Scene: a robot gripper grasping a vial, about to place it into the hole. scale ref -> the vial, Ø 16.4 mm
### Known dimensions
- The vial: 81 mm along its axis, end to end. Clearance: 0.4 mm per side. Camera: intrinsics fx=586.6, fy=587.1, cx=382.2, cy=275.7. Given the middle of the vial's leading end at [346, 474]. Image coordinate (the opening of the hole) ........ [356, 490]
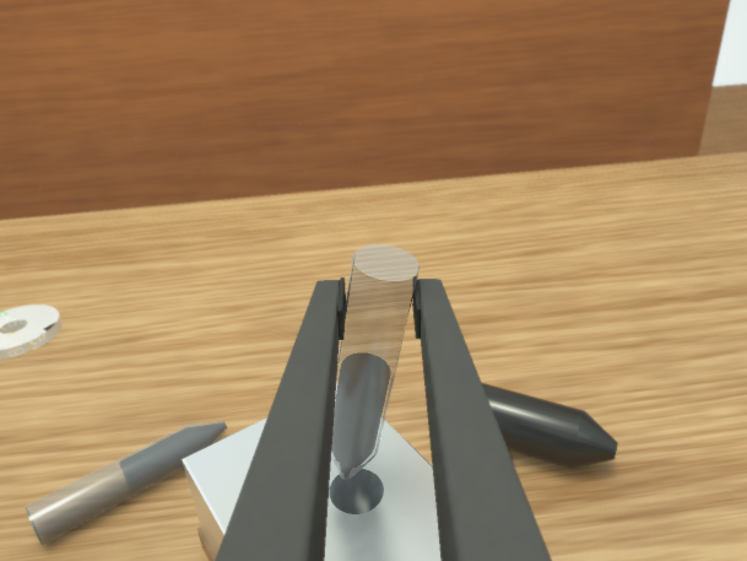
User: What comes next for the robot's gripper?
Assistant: Tilt the vial's tail end 9 deg left and 2 deg farther from the camera, pivoting on its leading end. Move the vial 3.0 mm right and 4.4 mm closer to the camera. Then push it straight in.
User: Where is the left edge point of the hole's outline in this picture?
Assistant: [329, 492]
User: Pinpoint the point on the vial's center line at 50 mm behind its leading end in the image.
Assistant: [368, 356]
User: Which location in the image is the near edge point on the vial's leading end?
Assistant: [346, 479]
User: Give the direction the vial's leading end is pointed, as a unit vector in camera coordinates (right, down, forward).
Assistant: [-0.15, 0.82, 0.55]
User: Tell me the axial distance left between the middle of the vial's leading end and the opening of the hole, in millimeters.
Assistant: 2.5 mm
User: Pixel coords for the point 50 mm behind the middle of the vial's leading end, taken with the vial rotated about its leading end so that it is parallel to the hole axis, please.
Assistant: [338, 352]
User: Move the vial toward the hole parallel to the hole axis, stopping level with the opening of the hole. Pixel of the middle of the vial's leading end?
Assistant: [346, 479]
